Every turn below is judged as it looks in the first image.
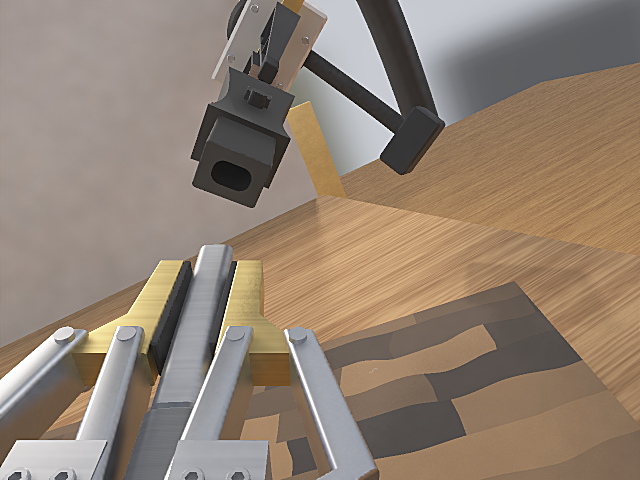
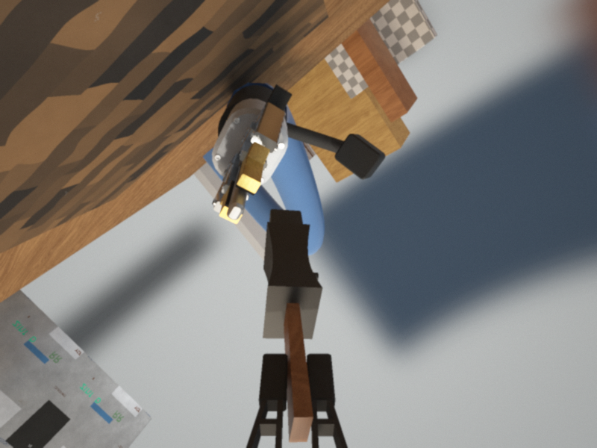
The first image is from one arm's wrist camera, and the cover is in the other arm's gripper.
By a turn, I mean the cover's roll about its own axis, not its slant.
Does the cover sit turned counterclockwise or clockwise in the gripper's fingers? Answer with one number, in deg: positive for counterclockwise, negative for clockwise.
+6
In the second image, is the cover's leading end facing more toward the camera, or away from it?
Away
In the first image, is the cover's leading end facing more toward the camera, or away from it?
Toward
